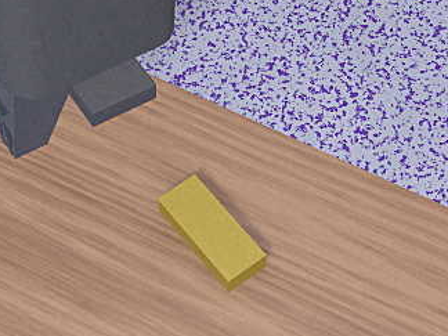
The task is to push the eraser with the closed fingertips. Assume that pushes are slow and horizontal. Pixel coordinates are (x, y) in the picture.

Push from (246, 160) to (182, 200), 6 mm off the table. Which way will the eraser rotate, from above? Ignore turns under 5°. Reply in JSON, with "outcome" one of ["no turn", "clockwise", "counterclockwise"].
{"outcome": "counterclockwise"}
